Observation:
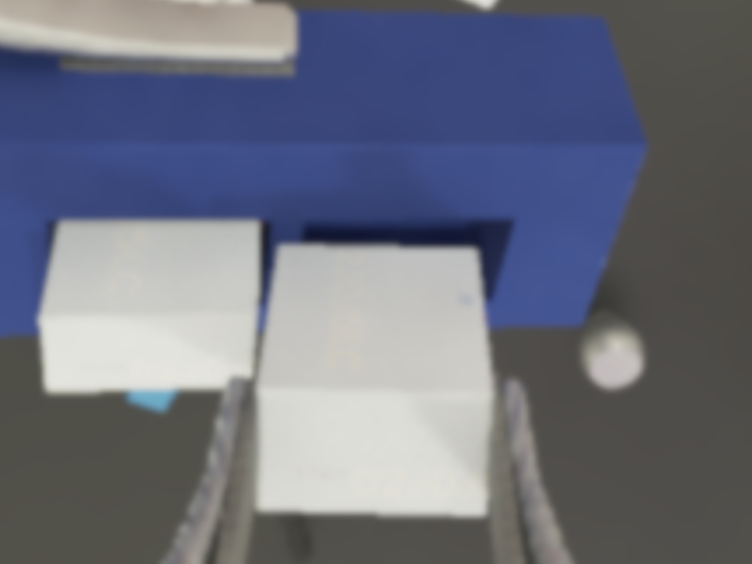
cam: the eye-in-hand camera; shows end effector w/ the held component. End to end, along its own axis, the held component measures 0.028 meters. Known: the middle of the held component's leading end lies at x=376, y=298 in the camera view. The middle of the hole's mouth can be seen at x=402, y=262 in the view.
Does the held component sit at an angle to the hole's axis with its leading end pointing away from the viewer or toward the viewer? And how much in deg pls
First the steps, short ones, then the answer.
If it were straight, the held component would be seen about 59° from end-on
It's seen about 41° from end-on
Its rear end leans 59 - 41 = 18° toward the viewer, so its leading end points away from the viewer
=> away, 18°

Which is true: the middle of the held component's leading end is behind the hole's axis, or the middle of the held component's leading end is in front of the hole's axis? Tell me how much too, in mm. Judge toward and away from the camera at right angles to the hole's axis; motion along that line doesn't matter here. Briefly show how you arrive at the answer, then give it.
Leading end at x=376, y=298, hole at x=402, y=262
Gap along the axis ≈ 7.0 mm
Pushed straight in, it lands at x=373, y=256
Its miss has a component of 9.3 px toward the viewer
Scale that way ≈ 3.61 px/mm
Offset = 9.3 / 3.61 = 2.6 mm
=> in front, 2.6 mm

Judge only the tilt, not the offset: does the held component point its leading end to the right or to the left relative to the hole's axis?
right

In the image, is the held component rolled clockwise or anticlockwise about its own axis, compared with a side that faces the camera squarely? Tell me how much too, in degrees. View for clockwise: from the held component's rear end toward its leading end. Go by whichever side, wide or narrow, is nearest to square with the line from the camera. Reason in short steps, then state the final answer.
Across its leading end, its midline runs from x=282, y=295 to x=470, y=300
Square to the camera, that would run from x=282, y=295 to x=470, y=300
So it's rolled about 0°
=> 0°

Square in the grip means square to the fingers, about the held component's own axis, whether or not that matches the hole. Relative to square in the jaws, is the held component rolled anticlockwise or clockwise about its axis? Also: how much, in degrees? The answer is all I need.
0°

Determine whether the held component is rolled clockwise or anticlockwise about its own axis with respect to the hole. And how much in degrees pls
anticlockwise, 5°

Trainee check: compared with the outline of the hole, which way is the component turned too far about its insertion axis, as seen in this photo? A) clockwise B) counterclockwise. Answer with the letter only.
B

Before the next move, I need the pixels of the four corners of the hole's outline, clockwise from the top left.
x=303, y=220, x=515, y=219, x=492, y=301, x=293, y=304

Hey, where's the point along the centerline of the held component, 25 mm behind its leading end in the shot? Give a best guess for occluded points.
x=373, y=434

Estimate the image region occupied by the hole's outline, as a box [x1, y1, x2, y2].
[293, 219, 515, 304]

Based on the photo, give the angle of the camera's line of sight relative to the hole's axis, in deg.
58°

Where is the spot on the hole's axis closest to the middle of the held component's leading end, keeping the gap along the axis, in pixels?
x=406, y=304

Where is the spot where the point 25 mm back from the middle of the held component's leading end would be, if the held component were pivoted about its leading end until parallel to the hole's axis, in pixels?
x=390, y=474
